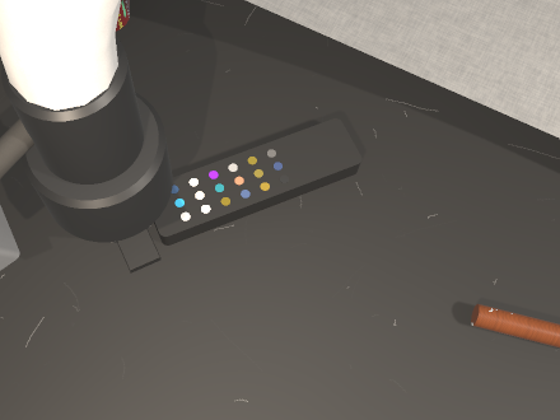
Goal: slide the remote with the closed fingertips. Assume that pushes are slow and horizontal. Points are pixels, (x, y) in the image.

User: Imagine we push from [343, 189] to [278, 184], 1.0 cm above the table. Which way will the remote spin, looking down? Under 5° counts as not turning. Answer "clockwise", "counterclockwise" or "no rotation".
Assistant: counterclockwise
